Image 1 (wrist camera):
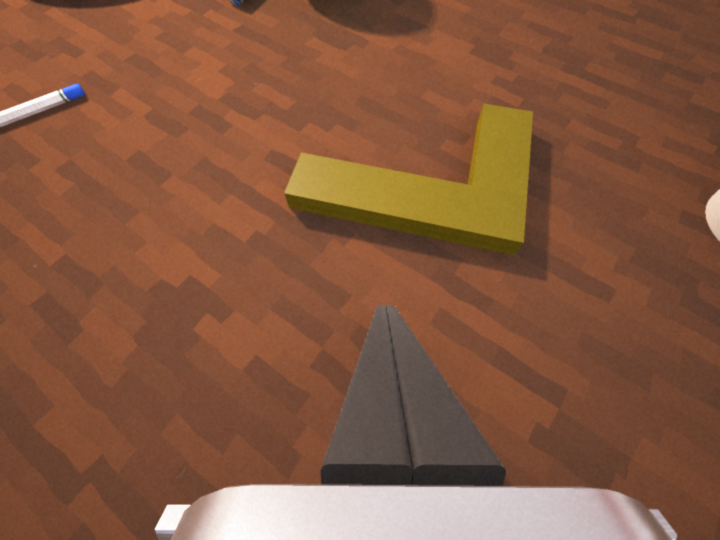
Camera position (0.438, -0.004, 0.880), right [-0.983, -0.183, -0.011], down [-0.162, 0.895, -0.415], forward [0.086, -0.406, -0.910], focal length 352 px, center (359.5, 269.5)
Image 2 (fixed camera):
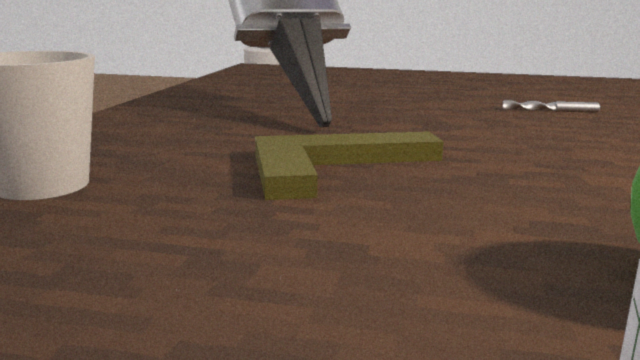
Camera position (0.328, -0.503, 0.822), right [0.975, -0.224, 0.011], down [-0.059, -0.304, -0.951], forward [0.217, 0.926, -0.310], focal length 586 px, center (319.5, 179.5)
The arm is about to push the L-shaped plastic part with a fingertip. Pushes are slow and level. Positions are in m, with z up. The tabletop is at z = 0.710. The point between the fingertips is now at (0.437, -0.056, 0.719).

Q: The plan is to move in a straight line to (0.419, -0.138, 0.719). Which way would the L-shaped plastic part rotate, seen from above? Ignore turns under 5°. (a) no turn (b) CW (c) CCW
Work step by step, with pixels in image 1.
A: The push goes from (385, 313) to (439, 181).
In image 1, it goes mostly up.
The center of mass is at (437, 185).
The push's line passes through the center of mass.
Pushing up, through the center of mass, slides it with almost no turn.
Answer: a
